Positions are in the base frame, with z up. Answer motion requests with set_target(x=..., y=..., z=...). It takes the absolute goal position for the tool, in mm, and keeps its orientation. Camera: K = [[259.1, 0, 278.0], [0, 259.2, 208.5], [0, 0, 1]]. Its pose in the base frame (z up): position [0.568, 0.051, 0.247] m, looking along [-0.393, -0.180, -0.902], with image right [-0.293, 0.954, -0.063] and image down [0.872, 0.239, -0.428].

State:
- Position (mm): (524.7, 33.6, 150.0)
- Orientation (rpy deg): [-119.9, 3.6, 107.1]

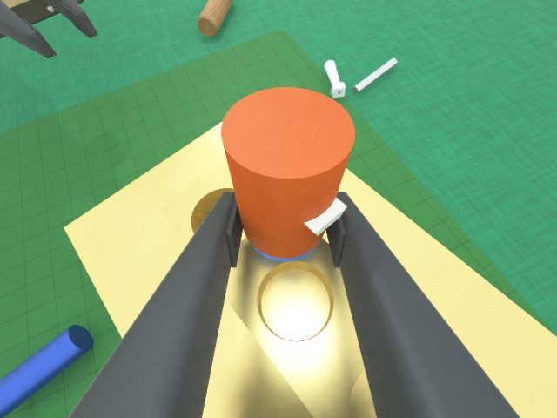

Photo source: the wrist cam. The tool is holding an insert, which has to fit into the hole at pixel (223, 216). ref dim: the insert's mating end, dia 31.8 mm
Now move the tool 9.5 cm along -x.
set_target(x=429.7, y=33.6, z=150.0)
